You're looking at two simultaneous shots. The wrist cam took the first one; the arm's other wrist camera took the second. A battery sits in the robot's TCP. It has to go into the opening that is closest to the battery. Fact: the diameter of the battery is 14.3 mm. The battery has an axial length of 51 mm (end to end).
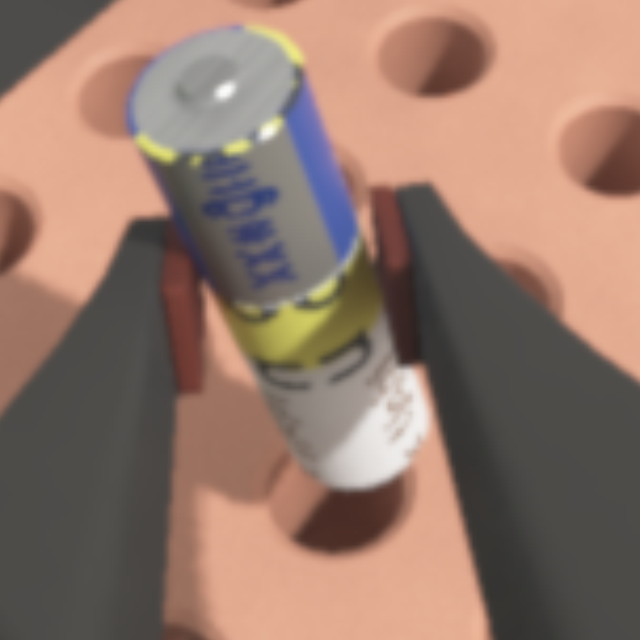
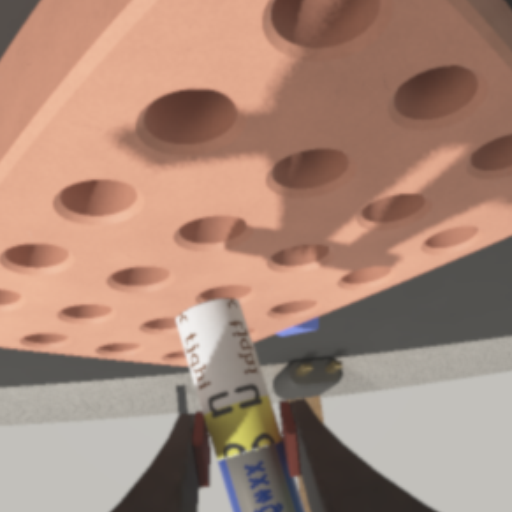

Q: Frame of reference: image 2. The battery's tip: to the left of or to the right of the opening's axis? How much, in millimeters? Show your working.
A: Tip at [207, 309], opening at [213, 234]
Gap along the axis ≈ 19.0 mm
Pushed straight in, it lands at [199, 230]
Its miss has a component of 14.1 px left
Scale that way ≈ 4.35 px/mm
Offset = 14.1 / 4.35 = 3.2 mm
Answer: 3.2 mm left
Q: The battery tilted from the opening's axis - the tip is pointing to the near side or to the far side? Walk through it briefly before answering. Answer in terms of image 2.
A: If it were straight, the battery would be seen about 71° from end-on
It's seen about 76° from end-on
Its tail end leans 76 - 71 = 5° to the far side, so its tip points to the near side
Answer: near side
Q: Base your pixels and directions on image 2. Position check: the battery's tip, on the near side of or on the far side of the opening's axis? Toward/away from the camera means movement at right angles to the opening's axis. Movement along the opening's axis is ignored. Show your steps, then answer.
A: Image 2: tip at [207, 309], opening at [213, 234]
Image 1: tip at [358, 428], opening at [334, 486]
Let g be the gap along the axis, d the offset away from image 2's camera, and s the offset to the right in image 2
s ≈ -3.2 mm
In image 2 it looks 15.8 mm out along the axis: 0.9 g + 0.44 d + 0.01 s = 15.8
In image 1 it looks 5.5 mm out along the axis: 0.44 g + 0.9 d + 0.04 s = 5.5
Solving: g = 19.1 mm, d = -3.1 mm
Answer: near side
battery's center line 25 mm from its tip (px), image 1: [296, 284]
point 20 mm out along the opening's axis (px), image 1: [324, 401]
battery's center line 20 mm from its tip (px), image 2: [234, 398]
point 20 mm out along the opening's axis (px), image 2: [223, 316]
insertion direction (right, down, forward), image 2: [-0.11, -0.94, 0.34]
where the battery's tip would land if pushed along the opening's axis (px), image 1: [365, 506]
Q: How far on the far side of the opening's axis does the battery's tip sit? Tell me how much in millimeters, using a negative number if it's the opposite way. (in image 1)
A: -3.0
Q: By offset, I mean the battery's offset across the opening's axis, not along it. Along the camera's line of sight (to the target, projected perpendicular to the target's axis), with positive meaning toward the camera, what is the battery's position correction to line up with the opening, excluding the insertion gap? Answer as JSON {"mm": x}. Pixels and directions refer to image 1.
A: {"mm": -3.0}
